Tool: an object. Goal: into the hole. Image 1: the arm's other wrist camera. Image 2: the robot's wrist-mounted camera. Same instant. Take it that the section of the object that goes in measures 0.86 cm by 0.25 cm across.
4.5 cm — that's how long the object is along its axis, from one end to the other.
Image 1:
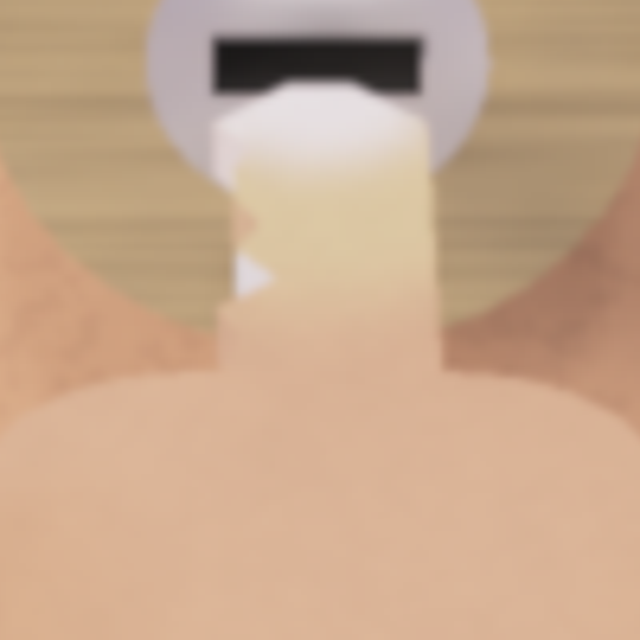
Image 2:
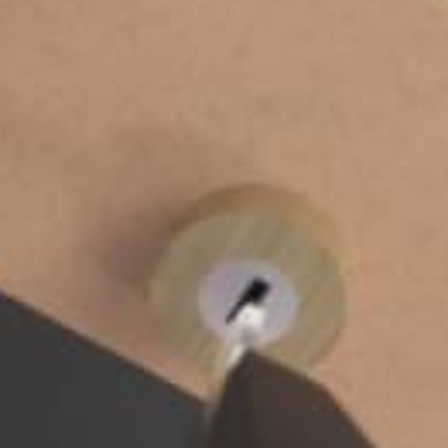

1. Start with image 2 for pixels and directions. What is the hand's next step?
It's lined up and straight, so push it straight in.
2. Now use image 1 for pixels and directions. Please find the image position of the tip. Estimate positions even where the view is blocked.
(319, 113)
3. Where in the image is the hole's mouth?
(317, 64)
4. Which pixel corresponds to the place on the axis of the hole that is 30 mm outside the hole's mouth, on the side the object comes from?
(317, 479)
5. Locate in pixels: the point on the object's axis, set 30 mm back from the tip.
(319, 555)
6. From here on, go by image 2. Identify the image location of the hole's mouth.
(248, 303)
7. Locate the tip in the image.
(244, 319)
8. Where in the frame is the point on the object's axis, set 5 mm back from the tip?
(240, 338)
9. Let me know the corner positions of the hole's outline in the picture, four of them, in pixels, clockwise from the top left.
(255, 275), (272, 285), (241, 330), (223, 320)
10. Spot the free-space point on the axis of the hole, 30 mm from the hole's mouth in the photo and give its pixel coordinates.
(219, 427)
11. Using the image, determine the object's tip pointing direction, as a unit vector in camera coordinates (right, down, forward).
[0.08, -0.59, 0.81]
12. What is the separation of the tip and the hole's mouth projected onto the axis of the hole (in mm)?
4 mm
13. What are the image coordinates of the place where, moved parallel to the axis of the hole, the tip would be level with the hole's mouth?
(248, 304)
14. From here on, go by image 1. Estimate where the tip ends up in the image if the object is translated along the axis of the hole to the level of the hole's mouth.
(319, 62)
